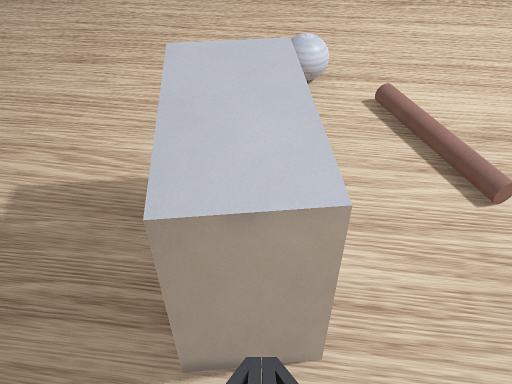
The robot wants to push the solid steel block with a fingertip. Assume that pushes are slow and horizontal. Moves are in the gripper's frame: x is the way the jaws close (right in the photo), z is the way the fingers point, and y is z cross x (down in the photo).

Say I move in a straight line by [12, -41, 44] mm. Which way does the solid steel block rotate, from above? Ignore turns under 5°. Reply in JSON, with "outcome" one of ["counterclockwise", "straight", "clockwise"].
{"outcome": "counterclockwise"}

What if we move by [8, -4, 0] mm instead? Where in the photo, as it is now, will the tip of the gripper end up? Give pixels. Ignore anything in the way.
[289, 368]

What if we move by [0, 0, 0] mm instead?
[261, 382]
